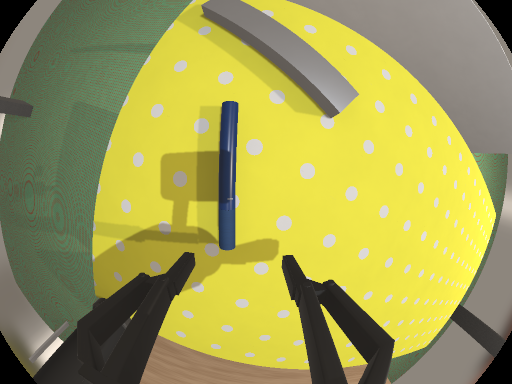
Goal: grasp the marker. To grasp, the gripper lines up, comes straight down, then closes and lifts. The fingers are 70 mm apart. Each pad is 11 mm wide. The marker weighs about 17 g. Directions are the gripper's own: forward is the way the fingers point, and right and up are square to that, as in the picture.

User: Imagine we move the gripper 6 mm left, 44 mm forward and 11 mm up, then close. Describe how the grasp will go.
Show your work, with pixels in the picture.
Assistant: Open fingertips: [200, 228] and [269, 230]
Their height above the table: 4 mm
Way in: clear.
The fingers overlap it by 12 mm from their tips.
Width at the pads: 16 mm
Once gripped, the pads press on it head-on.
Weight: about 17 g
Center of mass: [227, 176], 53 mm horizontally from the middle of where it's gripped
The pads can hold that.
Answer: It's held firmly, and lifts cleanly.

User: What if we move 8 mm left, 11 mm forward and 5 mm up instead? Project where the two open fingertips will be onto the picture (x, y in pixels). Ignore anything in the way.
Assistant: [189, 247] and [270, 250]

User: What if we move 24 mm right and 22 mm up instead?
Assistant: [222, 235] and [313, 235]

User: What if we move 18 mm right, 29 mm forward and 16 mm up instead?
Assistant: [221, 230] and [297, 230]
